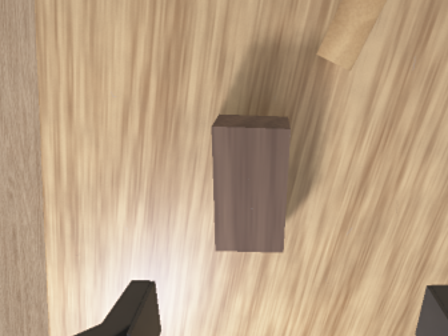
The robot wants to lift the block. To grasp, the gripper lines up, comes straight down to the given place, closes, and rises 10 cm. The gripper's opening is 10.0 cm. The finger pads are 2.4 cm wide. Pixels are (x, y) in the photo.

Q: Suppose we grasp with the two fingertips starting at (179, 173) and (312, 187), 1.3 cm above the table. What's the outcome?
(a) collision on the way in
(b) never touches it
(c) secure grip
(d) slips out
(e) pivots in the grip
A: c
